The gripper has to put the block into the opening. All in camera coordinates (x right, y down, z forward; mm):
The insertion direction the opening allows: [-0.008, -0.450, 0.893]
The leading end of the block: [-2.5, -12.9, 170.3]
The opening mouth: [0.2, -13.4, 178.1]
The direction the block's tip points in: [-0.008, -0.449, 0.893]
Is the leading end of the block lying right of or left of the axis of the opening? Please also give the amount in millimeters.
left, 2.7 mm

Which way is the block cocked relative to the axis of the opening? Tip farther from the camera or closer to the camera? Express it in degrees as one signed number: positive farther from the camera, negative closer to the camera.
0

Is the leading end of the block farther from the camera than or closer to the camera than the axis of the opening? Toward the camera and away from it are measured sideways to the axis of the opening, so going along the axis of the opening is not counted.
closer
